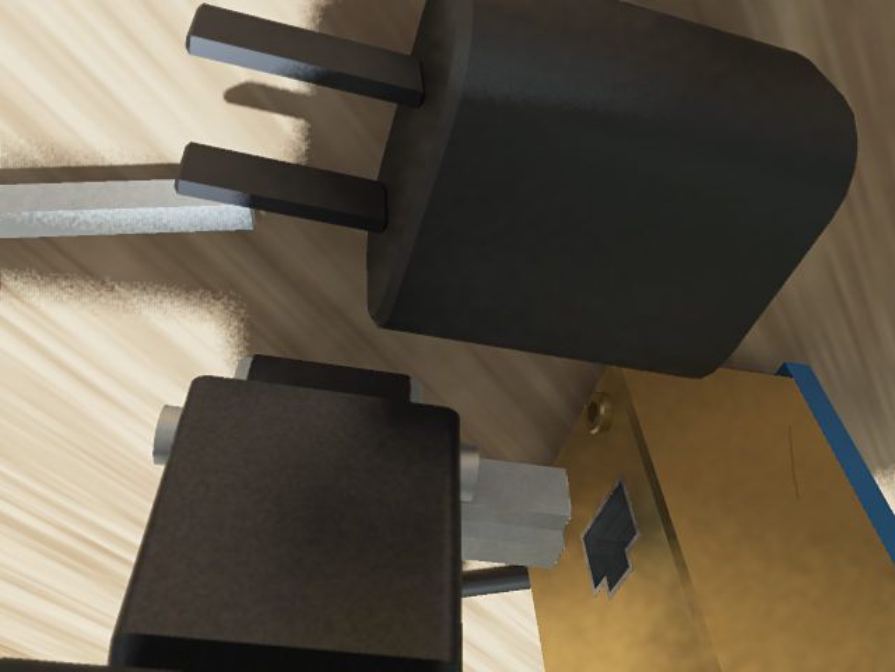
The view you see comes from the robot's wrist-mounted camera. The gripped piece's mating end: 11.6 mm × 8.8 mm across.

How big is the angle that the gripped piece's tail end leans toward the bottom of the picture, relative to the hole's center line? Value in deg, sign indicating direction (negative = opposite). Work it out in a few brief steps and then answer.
Tip at [555, 518]
10 mm back along its center line: [476, 509]
If it were straight, that would be at [478, 511]
The difference has a component of 2.5 px toward the top of the picture
At about 8.47 px/mm, that's 2.5 / 8.47 = 0.3 mm
Its tail end leans asin(0.3 / 10) = 2° that way, so its tip points toward the bottom of the picture
=> -2
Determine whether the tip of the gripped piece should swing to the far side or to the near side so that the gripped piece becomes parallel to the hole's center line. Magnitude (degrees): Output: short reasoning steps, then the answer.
If it were straight, the gripped piece would be seen about 68° from end-on
It's seen about 73° from end-on
Its tail end leans 73 - 68 = 5° to the far side, so its tip points to the near side
=> far side, 5°
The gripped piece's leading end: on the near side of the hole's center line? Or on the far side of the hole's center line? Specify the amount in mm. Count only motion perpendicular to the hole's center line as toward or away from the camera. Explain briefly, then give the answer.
Tip at [555, 518], hole at [608, 535]
Gap along the axis ≈ 5.4 mm
Pushed straight in, it lands at [595, 521]
Its miss has a component of 12.9 px to the far side
Scale that way ≈ 3.58 px/mm
Offset = 12.9 / 3.58 = 3.6 mm
=> far side, 3.6 mm
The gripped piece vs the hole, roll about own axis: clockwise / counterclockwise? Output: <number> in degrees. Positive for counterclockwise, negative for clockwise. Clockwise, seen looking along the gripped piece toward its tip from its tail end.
-3
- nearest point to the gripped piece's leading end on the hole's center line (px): [566, 532]
